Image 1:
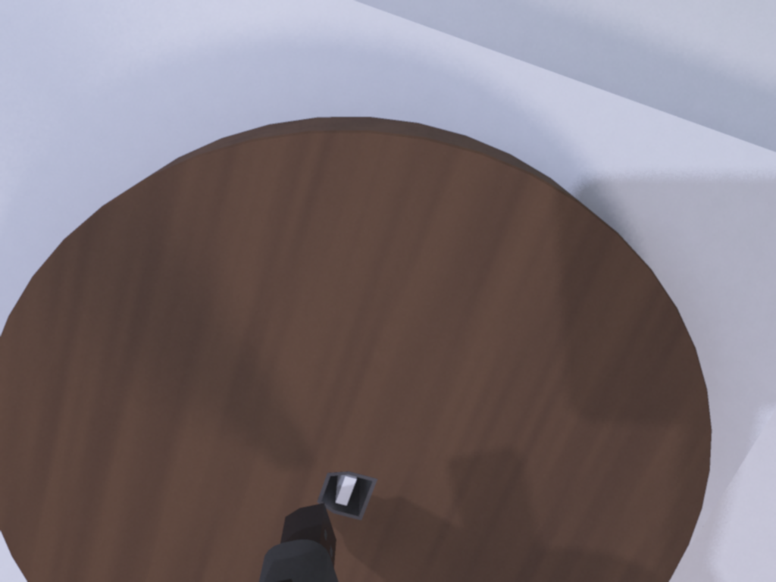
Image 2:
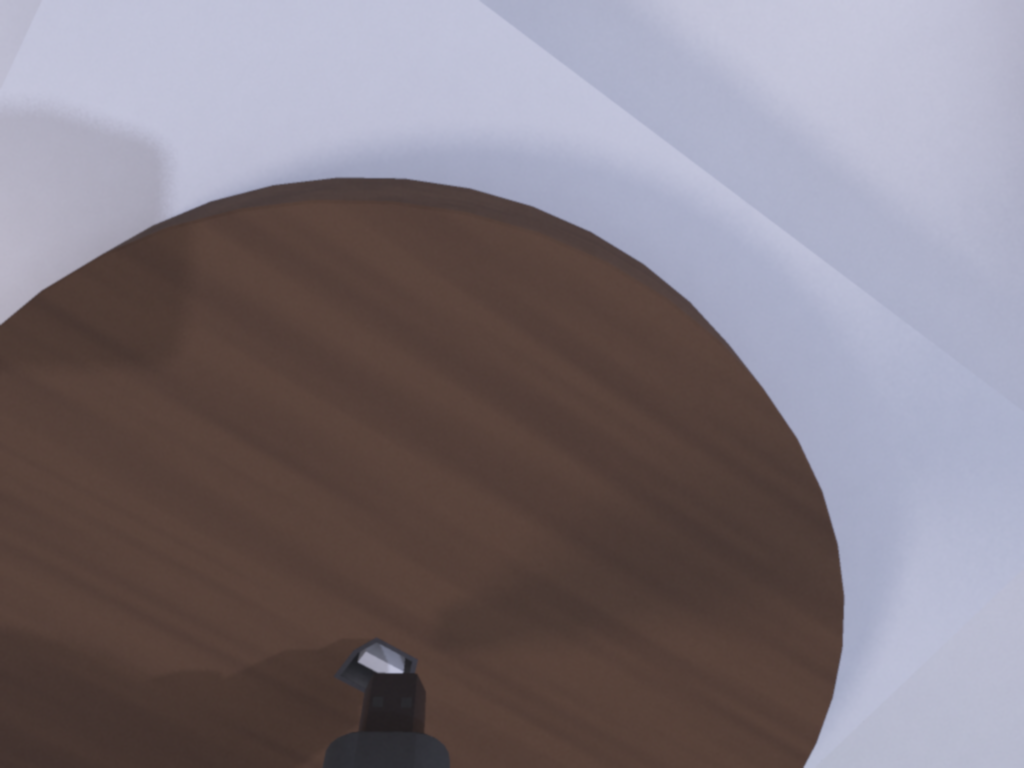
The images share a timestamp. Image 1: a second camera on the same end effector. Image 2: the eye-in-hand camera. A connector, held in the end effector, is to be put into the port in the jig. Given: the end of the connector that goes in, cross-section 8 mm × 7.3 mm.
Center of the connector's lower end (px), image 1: (310, 524)
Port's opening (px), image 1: (345, 493)
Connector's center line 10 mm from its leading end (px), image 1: (304, 566)
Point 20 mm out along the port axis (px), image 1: (341, 572)
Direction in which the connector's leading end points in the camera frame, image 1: [-0.01, -0.35, 0.94]
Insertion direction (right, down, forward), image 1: [-0.02, -0.37, 0.93]
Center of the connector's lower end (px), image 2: (395, 694)
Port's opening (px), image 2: (380, 670)
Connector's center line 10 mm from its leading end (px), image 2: (389, 751)
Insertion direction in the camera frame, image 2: [-0.02, -0.37, 0.93]
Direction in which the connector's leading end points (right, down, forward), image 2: [-0.04, -0.37, 0.93]
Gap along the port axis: 10.8 mm
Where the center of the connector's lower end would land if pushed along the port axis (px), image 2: (402, 642)
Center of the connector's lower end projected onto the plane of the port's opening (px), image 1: (315, 485)
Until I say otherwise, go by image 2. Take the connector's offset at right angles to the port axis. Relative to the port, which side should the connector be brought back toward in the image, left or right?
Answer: Left
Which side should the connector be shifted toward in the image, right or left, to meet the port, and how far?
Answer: Left, 2.6 mm
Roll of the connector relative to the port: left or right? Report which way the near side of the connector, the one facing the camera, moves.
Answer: Left
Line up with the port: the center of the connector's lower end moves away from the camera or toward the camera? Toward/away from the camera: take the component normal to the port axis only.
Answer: Away
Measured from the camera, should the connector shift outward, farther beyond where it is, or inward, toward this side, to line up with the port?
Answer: Outward
